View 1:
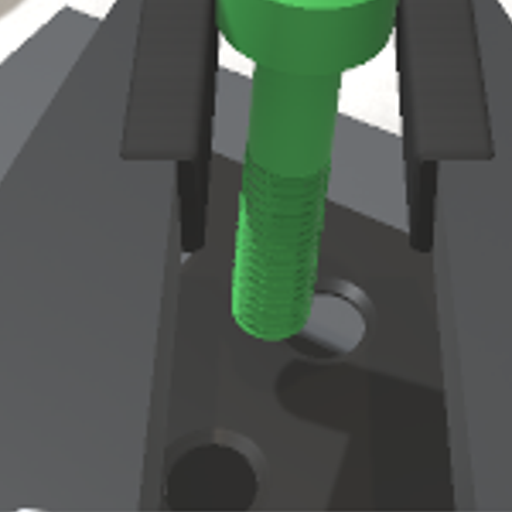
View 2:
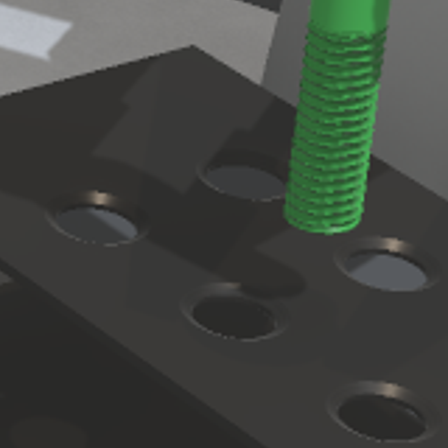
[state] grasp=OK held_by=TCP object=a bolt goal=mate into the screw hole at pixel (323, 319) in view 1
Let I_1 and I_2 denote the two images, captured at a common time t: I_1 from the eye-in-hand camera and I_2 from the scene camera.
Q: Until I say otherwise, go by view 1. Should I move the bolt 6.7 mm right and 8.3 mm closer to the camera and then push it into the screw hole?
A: No. That move goes the wrong way. Tilt the bolt's top 5° left, pivoting on its bottom. Move the bolt 6.7 mm right and 8.3 mm farther from the camera. Then guide it straight in.
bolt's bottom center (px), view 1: x=270, y=309
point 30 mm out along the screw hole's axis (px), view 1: x=324, y=155
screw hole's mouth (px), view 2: x=235, y=311
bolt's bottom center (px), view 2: x=321, y=218
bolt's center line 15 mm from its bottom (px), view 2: x=335, y=112
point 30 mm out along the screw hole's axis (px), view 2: x=280, y=105
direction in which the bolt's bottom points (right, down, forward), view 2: [0.03, 0.83, 0.56]
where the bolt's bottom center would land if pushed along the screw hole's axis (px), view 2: x=302, y=298
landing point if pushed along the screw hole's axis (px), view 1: x=272, y=372
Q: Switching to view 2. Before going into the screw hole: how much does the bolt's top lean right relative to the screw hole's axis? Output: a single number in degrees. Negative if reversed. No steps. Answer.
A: -5
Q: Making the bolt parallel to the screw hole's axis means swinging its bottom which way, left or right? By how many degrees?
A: 5° left
